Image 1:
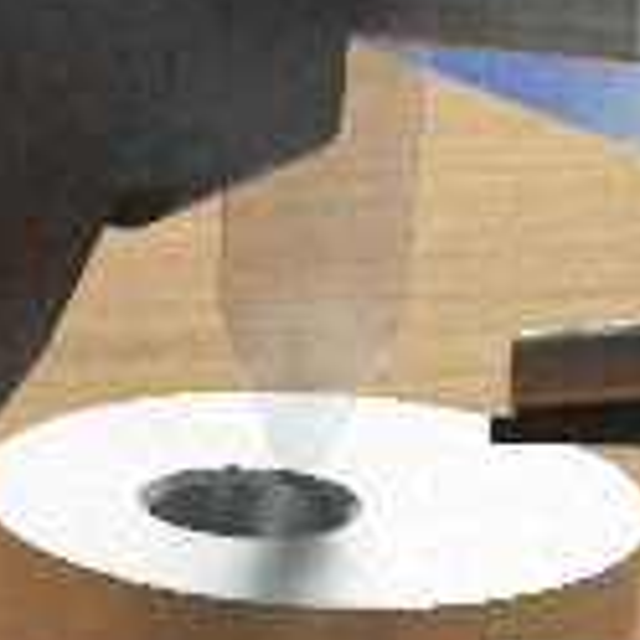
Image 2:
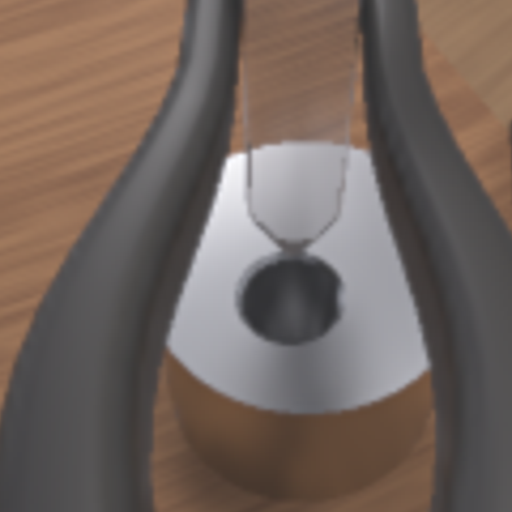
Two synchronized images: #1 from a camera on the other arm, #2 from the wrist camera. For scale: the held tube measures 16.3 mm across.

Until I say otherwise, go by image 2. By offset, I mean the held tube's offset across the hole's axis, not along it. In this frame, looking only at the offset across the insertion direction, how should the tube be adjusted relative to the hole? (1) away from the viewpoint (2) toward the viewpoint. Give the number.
2
